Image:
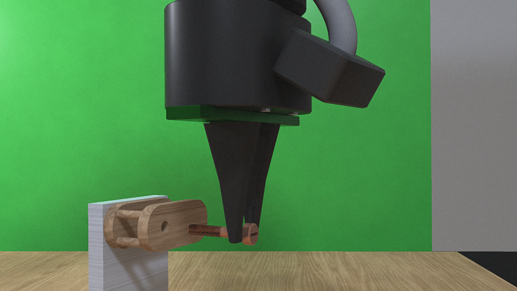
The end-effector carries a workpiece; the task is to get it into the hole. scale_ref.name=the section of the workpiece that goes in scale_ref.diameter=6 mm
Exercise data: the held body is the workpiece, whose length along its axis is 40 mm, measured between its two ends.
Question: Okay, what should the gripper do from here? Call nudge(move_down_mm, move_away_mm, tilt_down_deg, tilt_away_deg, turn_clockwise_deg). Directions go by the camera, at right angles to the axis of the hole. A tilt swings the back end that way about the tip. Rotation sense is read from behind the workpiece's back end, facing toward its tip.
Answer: nudge(-0.3, -0.1, 0, 0, 0)
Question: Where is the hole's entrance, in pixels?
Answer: (164, 226)
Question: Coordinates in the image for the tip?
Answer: (190, 229)
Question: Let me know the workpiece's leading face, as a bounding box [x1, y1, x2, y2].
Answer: [187, 224, 193, 234]
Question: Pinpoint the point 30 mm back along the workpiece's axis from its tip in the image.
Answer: (237, 233)
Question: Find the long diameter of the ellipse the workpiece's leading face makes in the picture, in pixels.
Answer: 11 px
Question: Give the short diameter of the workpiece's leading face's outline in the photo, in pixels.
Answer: 6 px
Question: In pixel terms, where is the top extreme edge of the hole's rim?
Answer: (165, 220)
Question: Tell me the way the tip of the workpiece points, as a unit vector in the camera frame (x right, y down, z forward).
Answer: [-0.89, 0.00, 0.46]
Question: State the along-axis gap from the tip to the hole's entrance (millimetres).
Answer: 17.3 mm
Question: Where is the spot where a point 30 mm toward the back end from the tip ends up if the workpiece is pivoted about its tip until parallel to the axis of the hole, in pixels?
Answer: (238, 232)
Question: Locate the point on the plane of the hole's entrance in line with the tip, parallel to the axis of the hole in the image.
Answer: (164, 227)
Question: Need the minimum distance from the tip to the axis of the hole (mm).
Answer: 0.4 mm
